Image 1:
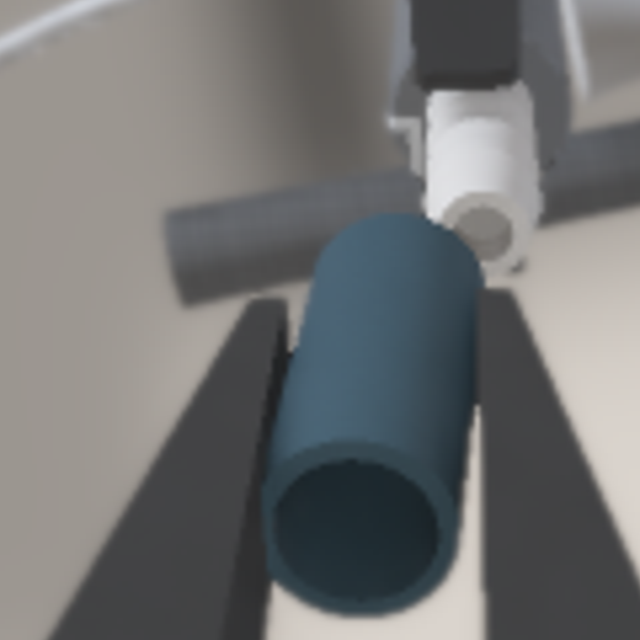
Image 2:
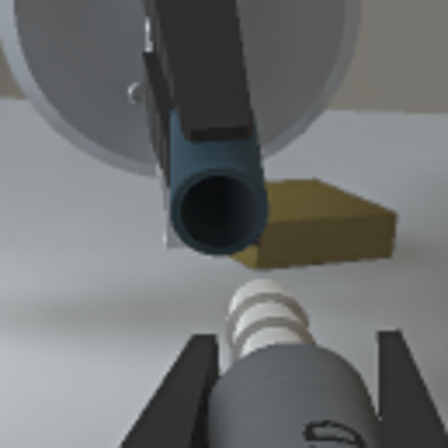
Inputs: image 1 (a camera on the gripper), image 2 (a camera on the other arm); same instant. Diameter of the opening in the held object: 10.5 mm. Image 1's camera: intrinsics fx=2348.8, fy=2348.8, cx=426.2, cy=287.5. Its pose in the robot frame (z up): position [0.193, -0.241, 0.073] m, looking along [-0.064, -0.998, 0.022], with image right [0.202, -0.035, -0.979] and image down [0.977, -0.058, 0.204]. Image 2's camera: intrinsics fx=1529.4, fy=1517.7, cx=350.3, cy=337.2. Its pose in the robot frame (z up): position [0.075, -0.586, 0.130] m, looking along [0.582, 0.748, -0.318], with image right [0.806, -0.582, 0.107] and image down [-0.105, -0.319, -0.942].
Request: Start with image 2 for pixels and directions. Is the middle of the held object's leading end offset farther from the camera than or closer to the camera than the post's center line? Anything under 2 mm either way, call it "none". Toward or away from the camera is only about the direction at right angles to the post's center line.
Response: closer

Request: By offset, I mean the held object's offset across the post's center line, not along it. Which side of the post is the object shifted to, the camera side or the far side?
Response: The camera side, 7 mm.

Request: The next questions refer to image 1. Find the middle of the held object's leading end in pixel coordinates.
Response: [399, 291]

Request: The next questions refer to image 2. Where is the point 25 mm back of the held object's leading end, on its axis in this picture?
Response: [214, 147]

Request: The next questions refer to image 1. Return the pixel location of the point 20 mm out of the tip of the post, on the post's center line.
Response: [486, 335]

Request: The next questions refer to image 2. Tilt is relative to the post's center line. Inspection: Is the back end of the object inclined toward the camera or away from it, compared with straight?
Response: The back end is inclined 3.1° toward the camera.

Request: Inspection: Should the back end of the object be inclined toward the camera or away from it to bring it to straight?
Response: The back end should be inclined 3.1° away from the camera.

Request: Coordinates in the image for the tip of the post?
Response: [262, 308]

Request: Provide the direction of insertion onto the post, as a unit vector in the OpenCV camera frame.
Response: [0.15, 0.40, -0.90]

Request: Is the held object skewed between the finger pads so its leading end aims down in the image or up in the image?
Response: down

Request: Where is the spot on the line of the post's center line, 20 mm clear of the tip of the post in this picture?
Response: [248, 252]

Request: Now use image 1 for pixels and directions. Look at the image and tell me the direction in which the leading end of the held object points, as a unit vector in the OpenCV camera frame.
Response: [0.07, -0.44, 0.89]

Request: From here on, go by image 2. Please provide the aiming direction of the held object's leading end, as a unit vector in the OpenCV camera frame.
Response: [0.11, 0.46, -0.88]

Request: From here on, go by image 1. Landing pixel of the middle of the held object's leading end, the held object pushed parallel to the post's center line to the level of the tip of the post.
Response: [404, 197]

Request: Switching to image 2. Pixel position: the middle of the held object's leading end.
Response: [219, 212]

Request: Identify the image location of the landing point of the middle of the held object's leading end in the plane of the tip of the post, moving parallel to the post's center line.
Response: [230, 262]

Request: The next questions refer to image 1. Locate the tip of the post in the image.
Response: [483, 234]

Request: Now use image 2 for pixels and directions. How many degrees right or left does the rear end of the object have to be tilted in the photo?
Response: 2.9° left.

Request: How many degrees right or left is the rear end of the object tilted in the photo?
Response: 2.9° right.

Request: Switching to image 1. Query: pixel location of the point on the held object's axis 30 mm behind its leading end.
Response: [362, 498]

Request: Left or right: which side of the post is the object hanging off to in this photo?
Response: left

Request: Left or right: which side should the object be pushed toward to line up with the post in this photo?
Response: right

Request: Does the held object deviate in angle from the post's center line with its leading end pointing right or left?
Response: right
